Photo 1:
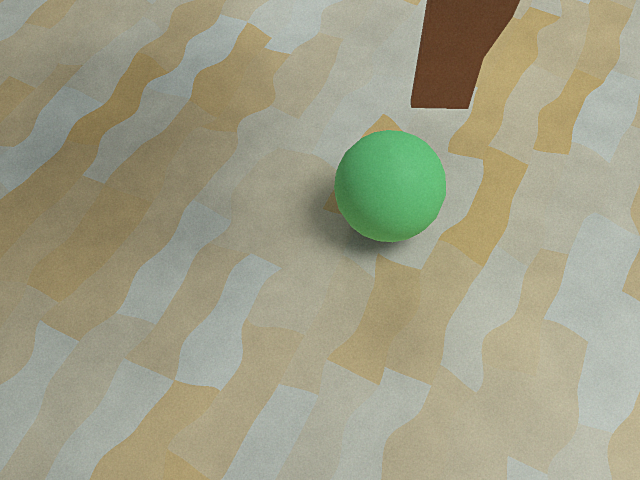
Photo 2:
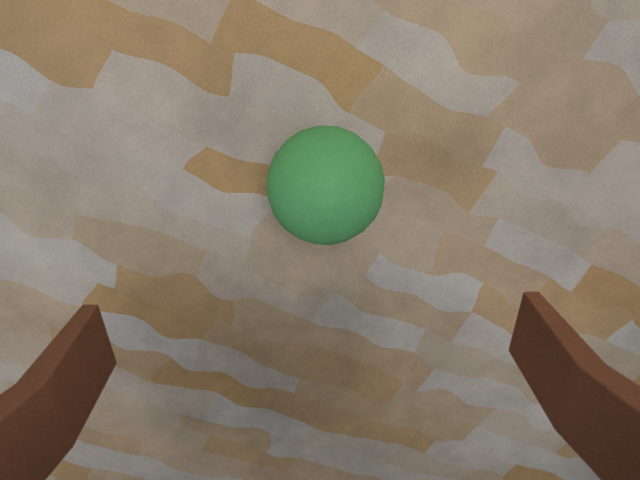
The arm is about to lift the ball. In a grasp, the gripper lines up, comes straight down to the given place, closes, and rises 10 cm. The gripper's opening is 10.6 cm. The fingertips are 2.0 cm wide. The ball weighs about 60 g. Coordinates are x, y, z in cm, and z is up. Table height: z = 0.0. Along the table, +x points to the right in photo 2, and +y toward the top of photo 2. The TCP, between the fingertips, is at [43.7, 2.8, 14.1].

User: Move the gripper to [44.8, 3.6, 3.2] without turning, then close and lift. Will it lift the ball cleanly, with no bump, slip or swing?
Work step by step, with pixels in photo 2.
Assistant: Open fingertips: [219, 164] and [443, 159]
Their height above the table: 3.2 cm
Way in: clear.
The fingers overlap it by 2.6 cm from their tips.
Width at the pads: 5.6 cm
Once gripped, the pads press on it about 15° from head-on.
Weight: about 60 g
Center of mass: [325, 186], 1.4 cm horizontally from the middle of where it's gripped
The pads can hold that.
Answer: Yes
